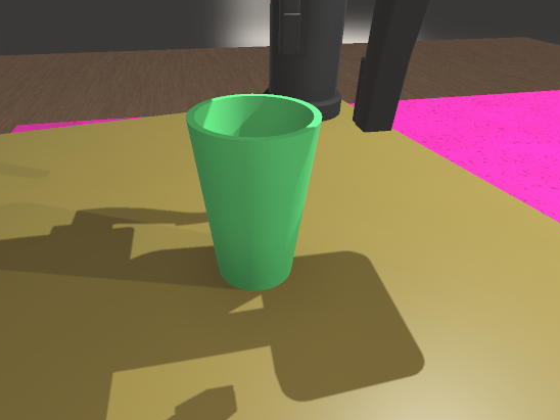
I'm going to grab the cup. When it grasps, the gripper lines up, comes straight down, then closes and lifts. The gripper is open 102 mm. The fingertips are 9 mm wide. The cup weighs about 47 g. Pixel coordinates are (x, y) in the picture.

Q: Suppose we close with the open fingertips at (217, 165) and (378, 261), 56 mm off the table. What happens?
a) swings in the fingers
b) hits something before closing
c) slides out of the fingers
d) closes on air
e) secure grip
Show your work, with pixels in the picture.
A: Way in: a finger hits the cup at (203, 104).
Answer: b
